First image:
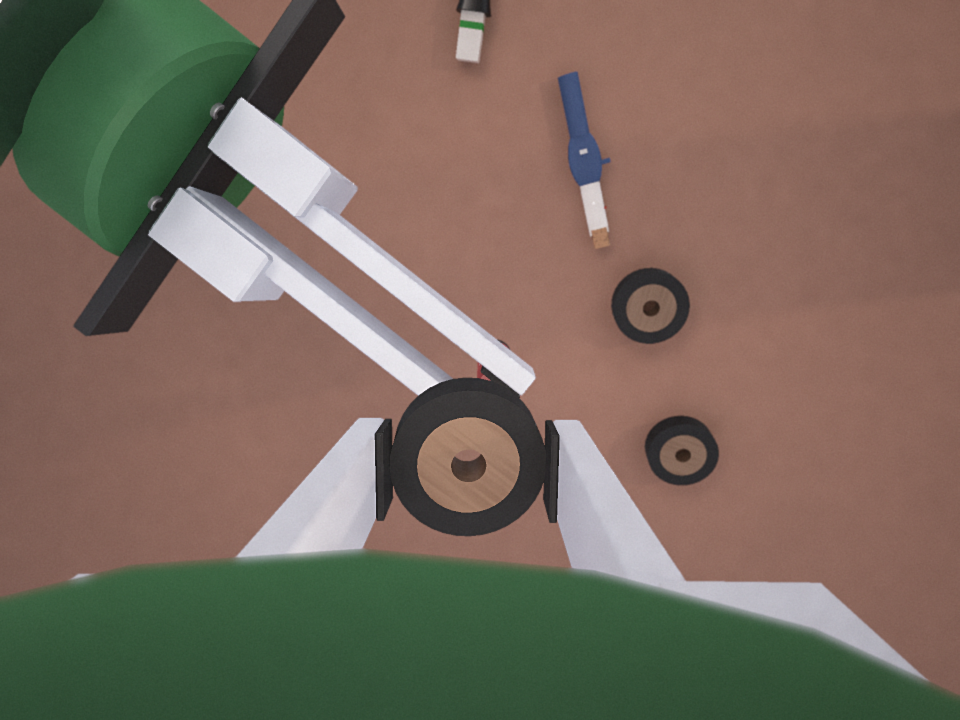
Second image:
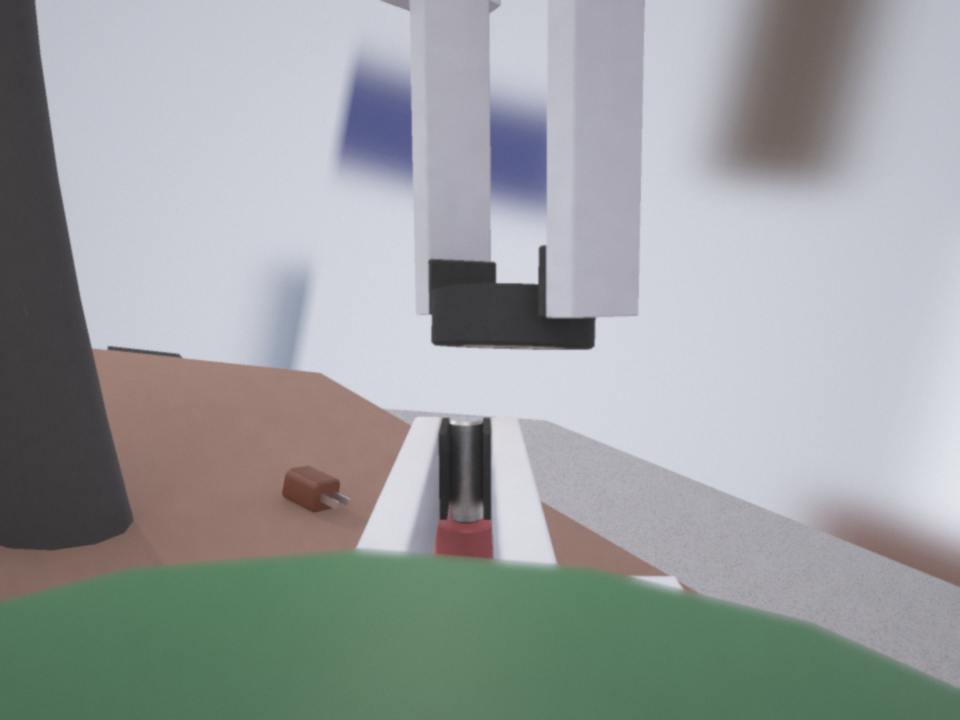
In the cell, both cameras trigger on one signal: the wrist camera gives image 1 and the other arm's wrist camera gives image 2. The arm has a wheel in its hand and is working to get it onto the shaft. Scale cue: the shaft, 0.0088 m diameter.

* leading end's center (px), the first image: (467, 446)
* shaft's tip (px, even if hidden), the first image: (501, 406)
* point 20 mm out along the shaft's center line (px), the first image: (503, 424)
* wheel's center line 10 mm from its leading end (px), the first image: (468, 460)
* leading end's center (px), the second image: (512, 347)
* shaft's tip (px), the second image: (466, 419)
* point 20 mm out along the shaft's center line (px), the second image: (466, 341)
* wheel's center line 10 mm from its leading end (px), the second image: (513, 307)
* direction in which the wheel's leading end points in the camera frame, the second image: [-0.03, 1.00, 0.00]
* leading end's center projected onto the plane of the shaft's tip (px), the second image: (511, 422)
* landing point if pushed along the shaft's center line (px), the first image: (468, 427)
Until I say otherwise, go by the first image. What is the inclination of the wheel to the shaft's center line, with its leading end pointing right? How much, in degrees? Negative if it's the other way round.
-3.4
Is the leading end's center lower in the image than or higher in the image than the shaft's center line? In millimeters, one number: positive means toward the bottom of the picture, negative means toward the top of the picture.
6.7
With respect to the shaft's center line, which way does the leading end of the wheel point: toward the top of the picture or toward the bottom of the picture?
up
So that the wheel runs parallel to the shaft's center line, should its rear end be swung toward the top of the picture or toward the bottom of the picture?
up
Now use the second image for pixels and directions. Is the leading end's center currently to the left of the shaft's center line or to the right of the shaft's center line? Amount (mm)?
right, 11.5 mm
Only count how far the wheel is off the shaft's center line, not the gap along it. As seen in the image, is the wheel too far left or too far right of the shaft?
Too far right
